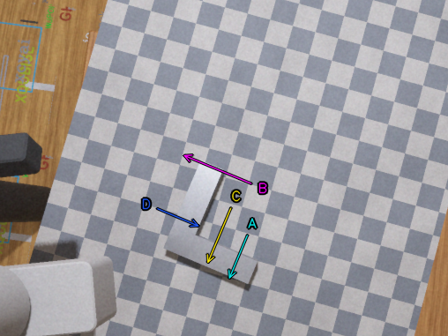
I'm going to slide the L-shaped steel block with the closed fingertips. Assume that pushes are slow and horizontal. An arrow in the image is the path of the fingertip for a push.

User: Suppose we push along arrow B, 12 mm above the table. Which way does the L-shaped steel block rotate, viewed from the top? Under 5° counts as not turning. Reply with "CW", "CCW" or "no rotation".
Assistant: CCW
